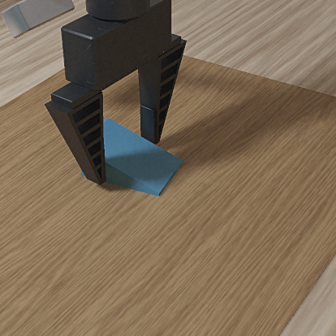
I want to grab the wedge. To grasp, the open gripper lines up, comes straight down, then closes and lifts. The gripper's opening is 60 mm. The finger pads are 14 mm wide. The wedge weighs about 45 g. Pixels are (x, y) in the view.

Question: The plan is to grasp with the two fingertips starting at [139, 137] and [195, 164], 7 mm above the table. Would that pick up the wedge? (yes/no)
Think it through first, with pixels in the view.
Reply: Way in: clear.
The fingers overlap it by 8 mm from their tips.
They meet a corner or a slope.
That's too steep for friction to hold.
Answer: no
